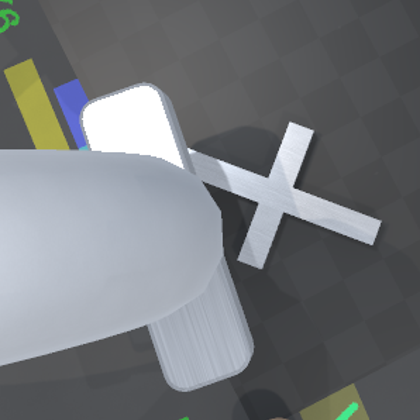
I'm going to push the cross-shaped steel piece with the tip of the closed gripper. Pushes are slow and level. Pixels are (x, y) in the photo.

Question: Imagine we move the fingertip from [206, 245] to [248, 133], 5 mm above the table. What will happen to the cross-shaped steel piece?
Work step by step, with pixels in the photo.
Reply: In the photo, it goes mostly up.
The center of mass is at [276, 195].
The push's line passes left of the center of mass.
Pushing up, left of the center of mass, turns it clockwise.
Answer: It slides, and turns clockwise by about 40° (seen from above).
